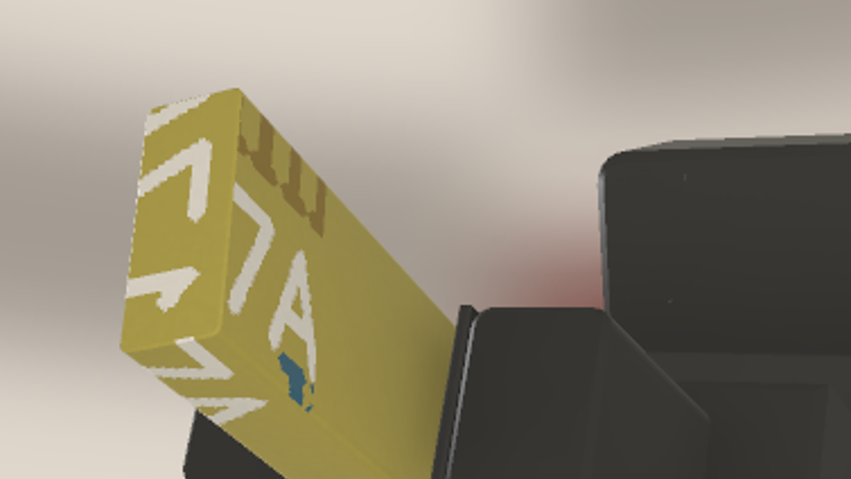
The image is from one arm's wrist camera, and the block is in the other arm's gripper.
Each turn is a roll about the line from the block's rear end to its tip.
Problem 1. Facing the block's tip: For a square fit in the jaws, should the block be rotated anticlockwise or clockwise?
clockwise
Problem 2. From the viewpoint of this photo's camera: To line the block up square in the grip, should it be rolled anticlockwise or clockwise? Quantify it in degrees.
clockwise, 11°
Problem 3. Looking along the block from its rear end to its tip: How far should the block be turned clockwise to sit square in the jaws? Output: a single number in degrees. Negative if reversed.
-11
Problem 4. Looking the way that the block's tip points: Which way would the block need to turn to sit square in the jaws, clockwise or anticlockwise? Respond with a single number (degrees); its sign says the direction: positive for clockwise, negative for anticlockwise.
-11
